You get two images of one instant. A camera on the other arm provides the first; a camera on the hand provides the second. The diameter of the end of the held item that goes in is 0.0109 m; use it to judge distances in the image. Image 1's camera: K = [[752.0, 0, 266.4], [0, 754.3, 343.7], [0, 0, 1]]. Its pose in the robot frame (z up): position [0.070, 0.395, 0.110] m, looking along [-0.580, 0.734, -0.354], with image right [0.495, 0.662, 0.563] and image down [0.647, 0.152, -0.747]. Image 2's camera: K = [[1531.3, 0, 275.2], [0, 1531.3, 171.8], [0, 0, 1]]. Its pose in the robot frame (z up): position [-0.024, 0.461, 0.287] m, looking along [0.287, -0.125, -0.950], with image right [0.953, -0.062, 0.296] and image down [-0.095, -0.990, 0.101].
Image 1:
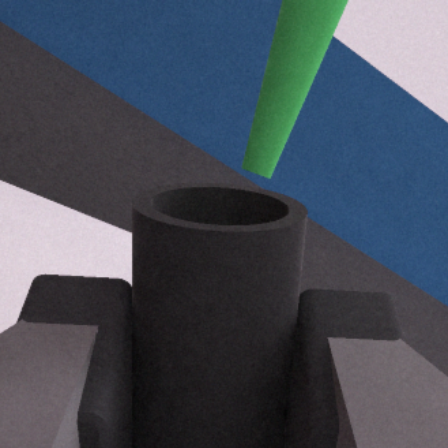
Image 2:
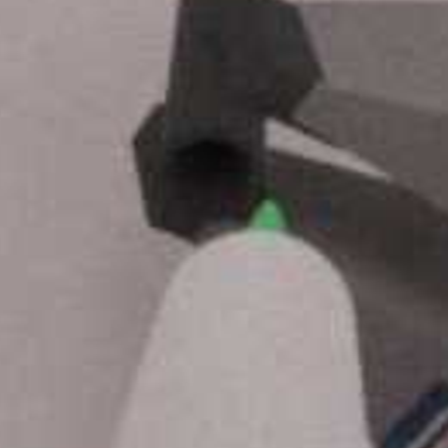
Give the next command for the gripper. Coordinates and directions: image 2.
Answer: Swing the held item's rear end 20° away from the viewer, pivoting on its tip. Move the held item 8 mm to the left and 2 mm toward the viewer. Then guide it straight in.
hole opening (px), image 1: (220, 204)
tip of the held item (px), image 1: (255, 173)
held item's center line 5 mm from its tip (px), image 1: (279, 104)
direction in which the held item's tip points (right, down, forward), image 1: [-0.33, 0.92, 0.20]
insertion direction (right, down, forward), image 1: [-0.07, 0.90, 0.43]
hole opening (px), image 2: (210, 176)
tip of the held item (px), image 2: (269, 209)
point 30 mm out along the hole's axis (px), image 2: (201, 312)
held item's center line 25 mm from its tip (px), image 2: (263, 257)
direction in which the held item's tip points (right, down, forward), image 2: [0.02, -0.19, 0.98]
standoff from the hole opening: 4 mm
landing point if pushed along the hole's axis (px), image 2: (269, 191)
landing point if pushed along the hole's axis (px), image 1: (251, 234)
